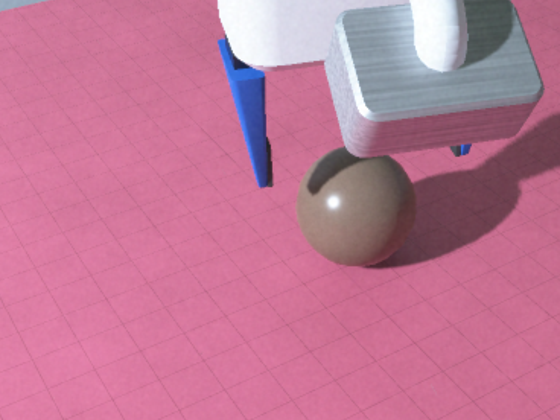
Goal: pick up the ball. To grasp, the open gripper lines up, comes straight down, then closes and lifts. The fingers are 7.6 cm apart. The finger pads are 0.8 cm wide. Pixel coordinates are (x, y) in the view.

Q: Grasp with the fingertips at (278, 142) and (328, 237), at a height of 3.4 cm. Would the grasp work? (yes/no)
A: no
